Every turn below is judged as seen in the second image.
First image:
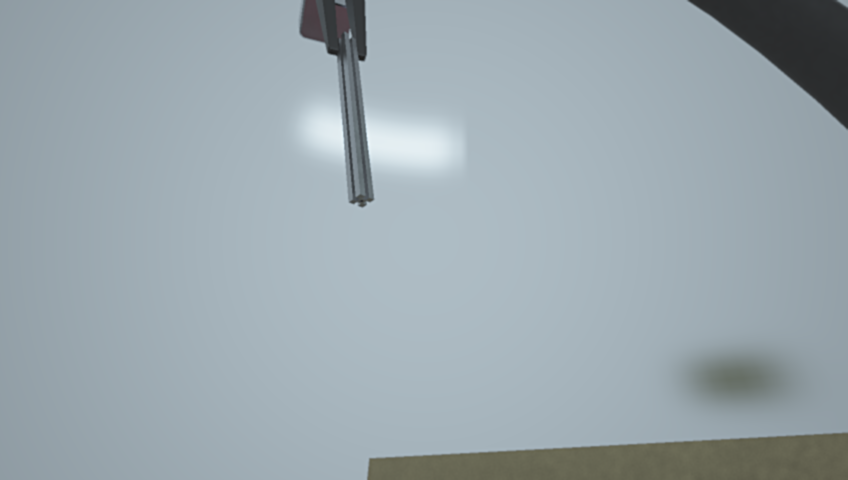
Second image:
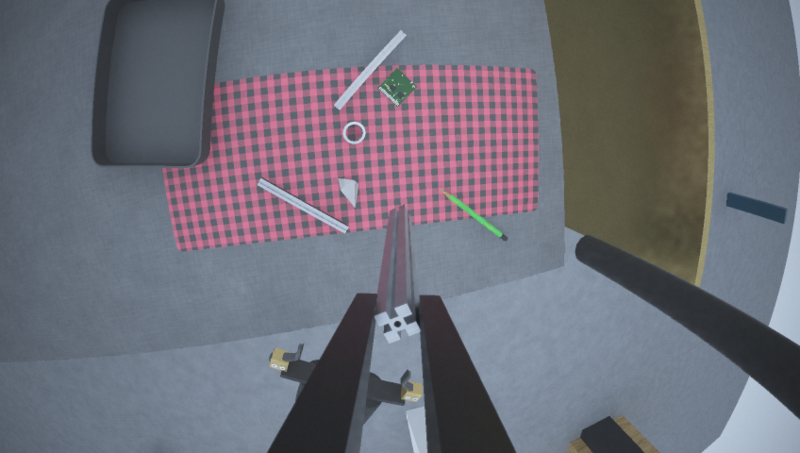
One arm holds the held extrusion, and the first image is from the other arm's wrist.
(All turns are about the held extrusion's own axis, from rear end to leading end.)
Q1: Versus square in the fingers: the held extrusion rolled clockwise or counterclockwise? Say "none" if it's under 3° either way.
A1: Counterclockwise
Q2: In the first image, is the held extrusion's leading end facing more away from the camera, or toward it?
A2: Toward
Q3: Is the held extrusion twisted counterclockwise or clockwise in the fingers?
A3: Counterclockwise
